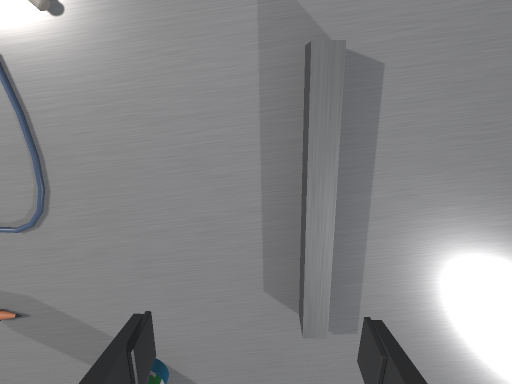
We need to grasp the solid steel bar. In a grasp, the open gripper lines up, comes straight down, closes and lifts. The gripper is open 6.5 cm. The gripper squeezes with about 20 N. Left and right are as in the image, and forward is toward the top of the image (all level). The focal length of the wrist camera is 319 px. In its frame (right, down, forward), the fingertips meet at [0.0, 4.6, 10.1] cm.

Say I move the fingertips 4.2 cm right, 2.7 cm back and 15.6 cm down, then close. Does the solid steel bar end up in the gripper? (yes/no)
yes

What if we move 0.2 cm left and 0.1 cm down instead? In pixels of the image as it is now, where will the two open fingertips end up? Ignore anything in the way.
[149, 330] and [352, 335]

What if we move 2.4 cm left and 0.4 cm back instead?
[81, 340] and [283, 346]

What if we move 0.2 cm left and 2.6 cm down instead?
[169, 283] and [334, 287]

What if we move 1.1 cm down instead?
[164, 309] and [350, 314]

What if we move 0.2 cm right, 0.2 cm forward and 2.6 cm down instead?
[178, 279] and [345, 283]

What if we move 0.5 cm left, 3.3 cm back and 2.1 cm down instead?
[168, 358] and [325, 362]

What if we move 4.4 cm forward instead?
[137, 206] and [377, 211]
